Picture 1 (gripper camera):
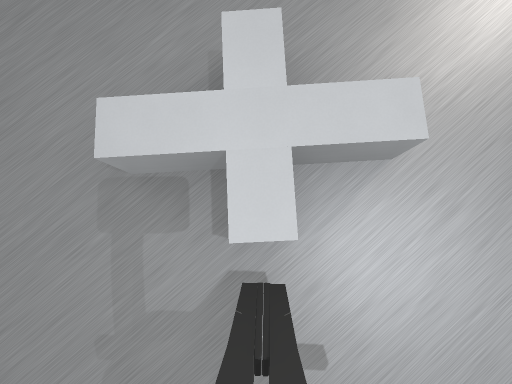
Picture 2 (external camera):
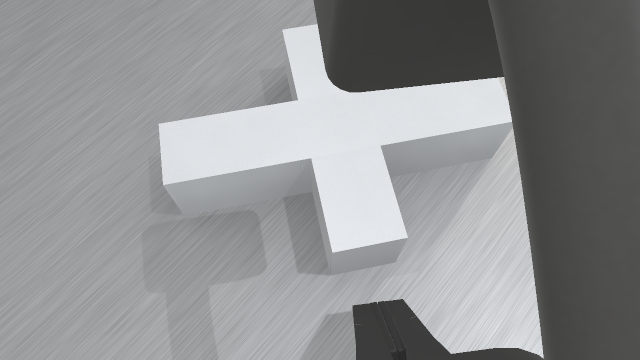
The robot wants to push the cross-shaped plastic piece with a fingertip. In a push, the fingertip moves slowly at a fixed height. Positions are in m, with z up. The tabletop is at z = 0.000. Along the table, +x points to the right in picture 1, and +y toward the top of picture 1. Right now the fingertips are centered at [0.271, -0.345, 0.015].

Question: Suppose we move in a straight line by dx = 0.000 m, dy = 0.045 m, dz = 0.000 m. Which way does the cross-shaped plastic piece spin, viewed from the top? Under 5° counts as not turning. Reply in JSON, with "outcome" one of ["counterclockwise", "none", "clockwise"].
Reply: {"outcome": "none"}
